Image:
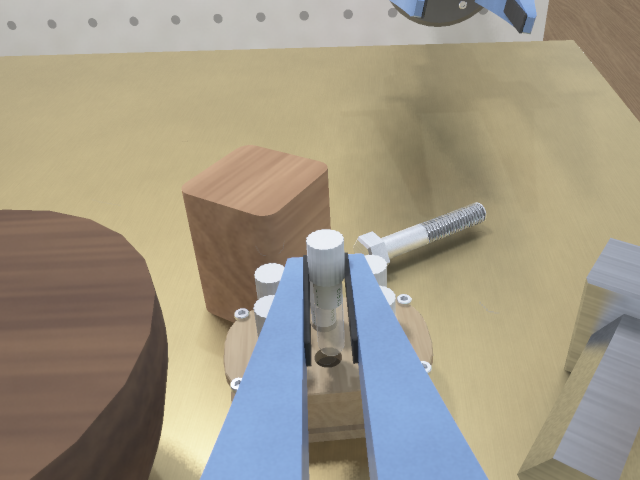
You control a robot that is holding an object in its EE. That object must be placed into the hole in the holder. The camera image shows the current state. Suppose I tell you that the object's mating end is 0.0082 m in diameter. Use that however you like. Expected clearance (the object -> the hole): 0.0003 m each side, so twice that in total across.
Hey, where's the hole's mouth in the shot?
(328, 357)
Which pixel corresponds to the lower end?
(331, 352)
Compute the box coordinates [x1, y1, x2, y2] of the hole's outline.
[314, 347, 342, 367]
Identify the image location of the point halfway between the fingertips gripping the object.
(326, 264)
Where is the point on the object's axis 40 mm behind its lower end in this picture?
(325, 243)
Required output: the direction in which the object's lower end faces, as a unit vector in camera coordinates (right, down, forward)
[0.06, 0.84, 0.54]
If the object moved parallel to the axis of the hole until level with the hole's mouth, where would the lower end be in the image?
(332, 363)
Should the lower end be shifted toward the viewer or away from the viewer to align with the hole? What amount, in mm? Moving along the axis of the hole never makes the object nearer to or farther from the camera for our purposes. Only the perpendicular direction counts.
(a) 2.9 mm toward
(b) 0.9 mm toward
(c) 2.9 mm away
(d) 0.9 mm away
c
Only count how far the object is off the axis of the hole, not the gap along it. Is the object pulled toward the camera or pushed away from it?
pulled
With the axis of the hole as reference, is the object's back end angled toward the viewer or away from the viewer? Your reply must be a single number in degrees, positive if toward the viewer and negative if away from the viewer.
-2
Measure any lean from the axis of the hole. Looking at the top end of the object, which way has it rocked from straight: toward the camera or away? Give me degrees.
Away from the camera, 2°
